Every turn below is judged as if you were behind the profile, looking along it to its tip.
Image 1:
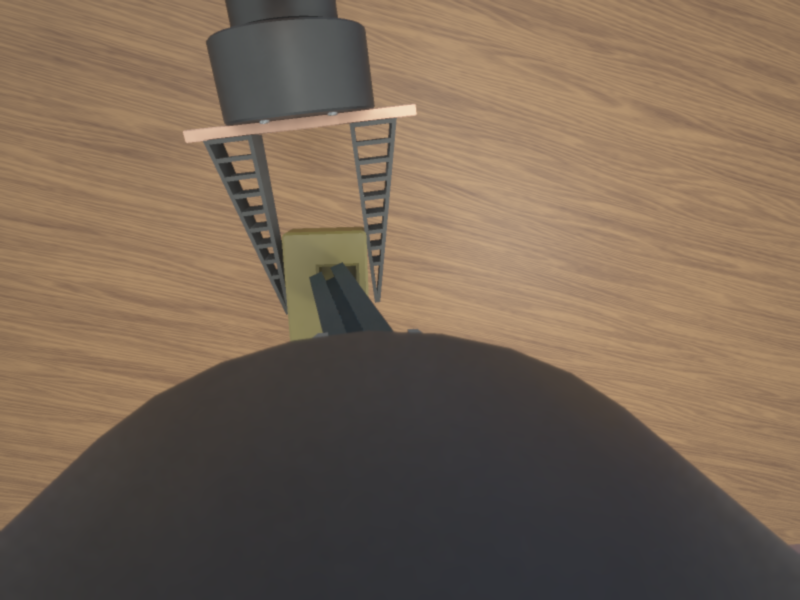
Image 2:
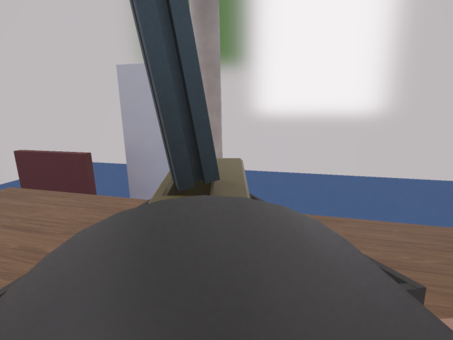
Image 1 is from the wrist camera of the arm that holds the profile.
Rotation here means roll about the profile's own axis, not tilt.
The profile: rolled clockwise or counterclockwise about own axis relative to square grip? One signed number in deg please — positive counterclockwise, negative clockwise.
21
